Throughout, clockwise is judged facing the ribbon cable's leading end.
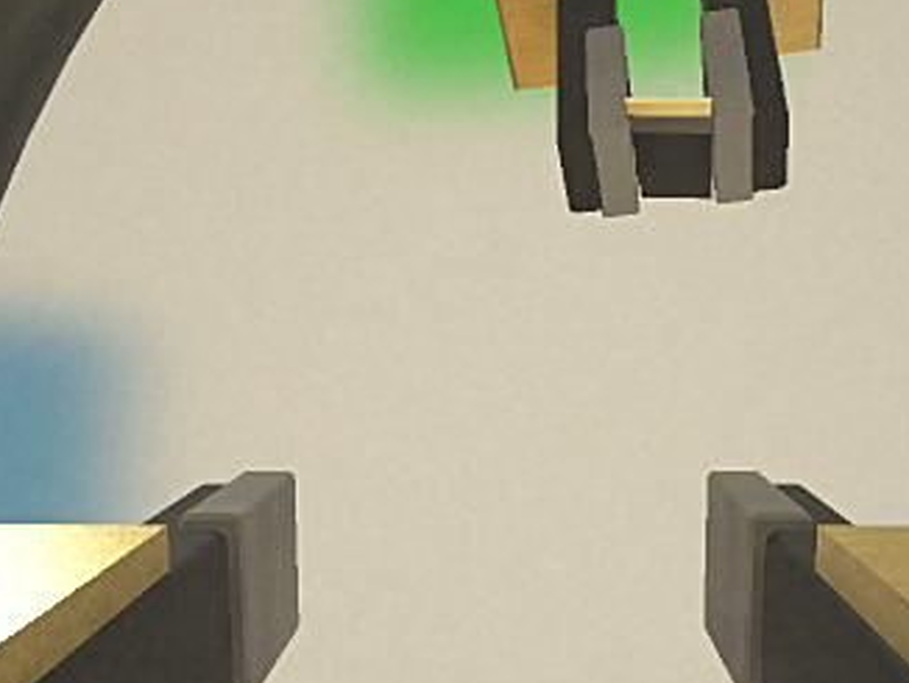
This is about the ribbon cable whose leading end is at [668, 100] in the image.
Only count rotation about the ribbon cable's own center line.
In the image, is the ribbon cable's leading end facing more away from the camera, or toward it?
Toward

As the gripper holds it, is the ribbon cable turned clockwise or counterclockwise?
Clockwise
